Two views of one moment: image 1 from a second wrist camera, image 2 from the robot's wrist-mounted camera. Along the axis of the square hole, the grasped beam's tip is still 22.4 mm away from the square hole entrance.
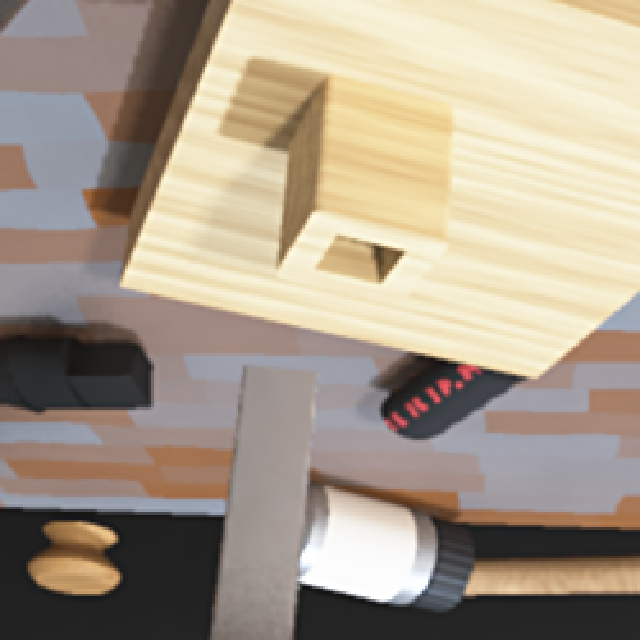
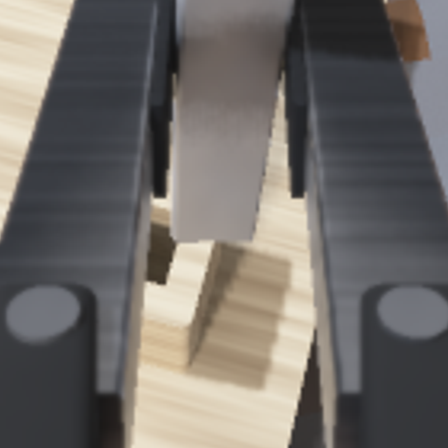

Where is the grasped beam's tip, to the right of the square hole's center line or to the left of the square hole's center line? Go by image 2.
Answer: Right
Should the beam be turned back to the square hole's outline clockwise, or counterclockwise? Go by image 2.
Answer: clockwise
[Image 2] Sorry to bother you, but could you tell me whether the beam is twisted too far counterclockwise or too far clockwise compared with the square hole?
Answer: Counterclockwise
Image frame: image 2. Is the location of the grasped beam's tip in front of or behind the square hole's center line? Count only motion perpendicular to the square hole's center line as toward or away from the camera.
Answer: In front
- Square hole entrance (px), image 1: (359, 260)
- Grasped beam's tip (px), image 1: (280, 384)
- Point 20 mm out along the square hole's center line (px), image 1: (350, 385)
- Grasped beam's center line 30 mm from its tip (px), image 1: (257, 596)
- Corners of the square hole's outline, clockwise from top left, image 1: (337, 234), (407, 251), (380, 284), (313, 269)
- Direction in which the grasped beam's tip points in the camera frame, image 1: [0.10, -0.92, 0.37]
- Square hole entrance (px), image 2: (139, 239)
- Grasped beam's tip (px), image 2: (212, 202)
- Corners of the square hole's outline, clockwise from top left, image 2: (113, 194), (186, 213), (165, 286), (90, 266)
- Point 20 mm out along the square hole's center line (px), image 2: (135, 183)
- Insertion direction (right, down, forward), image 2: [-0.03, 0.57, 0.82]
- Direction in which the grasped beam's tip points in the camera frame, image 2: [-0.04, 0.58, 0.82]
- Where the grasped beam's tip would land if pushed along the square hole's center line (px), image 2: (208, 263)
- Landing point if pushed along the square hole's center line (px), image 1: (294, 242)
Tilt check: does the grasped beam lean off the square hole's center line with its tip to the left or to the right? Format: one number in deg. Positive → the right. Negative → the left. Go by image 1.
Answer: 1
